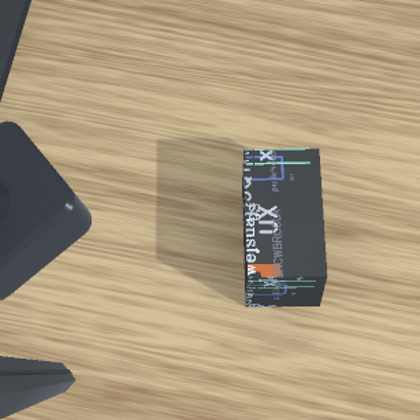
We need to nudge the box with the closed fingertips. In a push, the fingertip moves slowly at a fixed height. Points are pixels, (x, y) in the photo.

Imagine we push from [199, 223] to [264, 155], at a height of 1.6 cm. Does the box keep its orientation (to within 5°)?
No.
